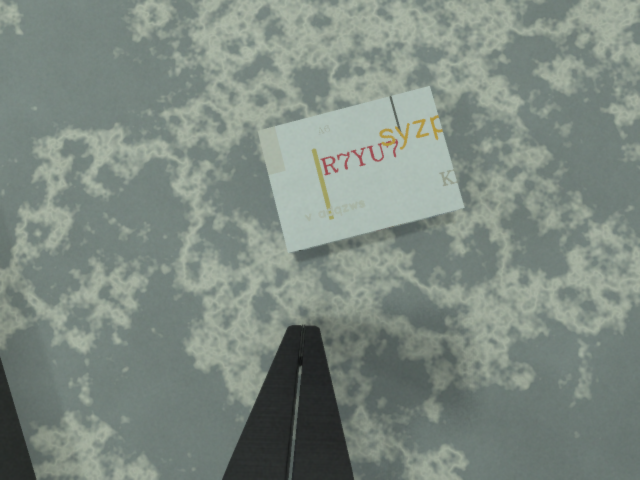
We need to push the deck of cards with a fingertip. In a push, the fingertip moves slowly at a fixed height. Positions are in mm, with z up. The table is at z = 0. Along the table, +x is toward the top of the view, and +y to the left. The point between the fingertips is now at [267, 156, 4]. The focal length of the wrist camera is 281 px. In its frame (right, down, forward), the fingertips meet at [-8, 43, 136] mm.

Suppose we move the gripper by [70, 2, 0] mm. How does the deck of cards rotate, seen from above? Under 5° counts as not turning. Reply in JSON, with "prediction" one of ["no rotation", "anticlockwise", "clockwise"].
{"prediction": "clockwise"}

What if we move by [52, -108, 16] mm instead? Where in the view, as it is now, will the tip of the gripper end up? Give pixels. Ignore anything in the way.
[554, 217]

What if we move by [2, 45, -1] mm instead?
[212, 324]

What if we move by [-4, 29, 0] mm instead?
[243, 337]
